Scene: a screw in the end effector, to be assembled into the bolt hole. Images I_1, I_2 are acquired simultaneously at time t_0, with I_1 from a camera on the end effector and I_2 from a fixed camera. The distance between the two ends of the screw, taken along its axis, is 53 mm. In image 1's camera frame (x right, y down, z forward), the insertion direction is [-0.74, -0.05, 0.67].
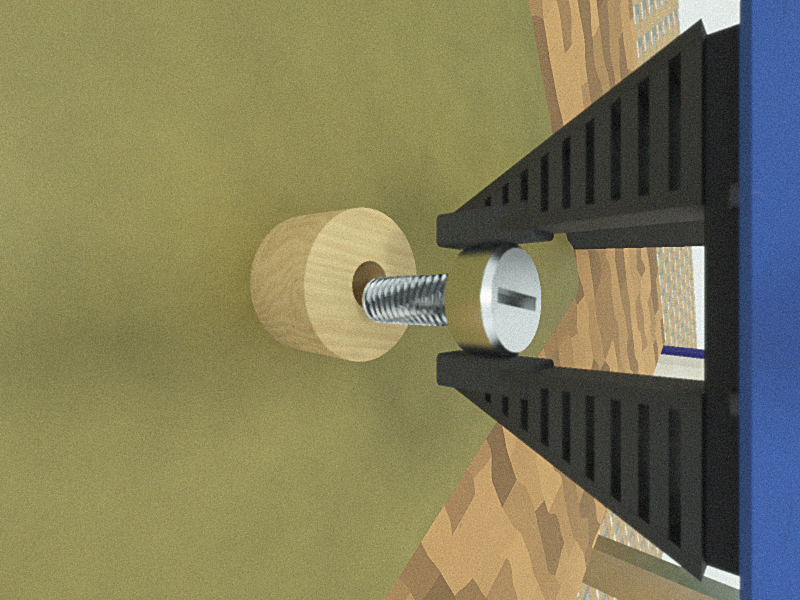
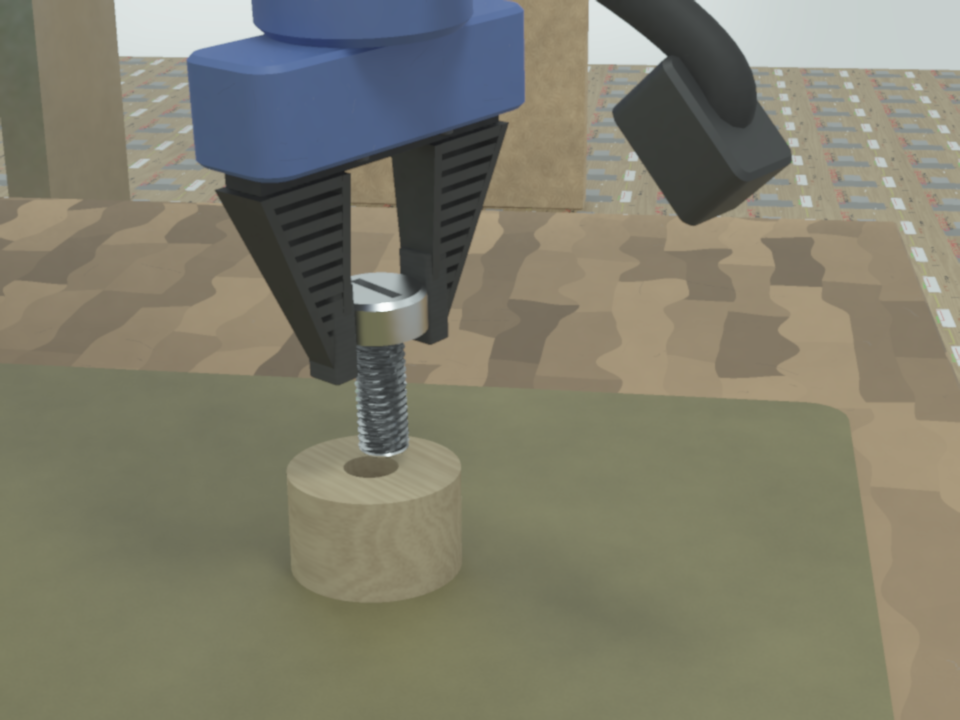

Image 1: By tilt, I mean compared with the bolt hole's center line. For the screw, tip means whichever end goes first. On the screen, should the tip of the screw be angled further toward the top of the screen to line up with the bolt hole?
Yes

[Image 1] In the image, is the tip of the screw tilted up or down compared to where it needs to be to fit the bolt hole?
down

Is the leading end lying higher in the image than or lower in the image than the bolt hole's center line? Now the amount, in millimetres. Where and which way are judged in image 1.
5 mm lower

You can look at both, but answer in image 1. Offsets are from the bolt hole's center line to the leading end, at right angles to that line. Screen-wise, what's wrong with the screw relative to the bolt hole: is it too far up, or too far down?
It's too far down on the screen.
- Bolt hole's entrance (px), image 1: (370, 285)
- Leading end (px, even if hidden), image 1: (377, 300)
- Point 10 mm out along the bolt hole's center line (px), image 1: (390, 285)
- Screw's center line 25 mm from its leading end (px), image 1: (435, 300)
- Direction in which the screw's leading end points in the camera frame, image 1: [-0.73, 0.00, 0.68]
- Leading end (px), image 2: (384, 447)
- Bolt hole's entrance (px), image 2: (371, 466)
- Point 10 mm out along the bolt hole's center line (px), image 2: (370, 436)
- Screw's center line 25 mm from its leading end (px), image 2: (380, 373)
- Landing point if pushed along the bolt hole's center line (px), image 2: (384, 462)
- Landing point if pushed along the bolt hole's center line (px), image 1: (367, 299)
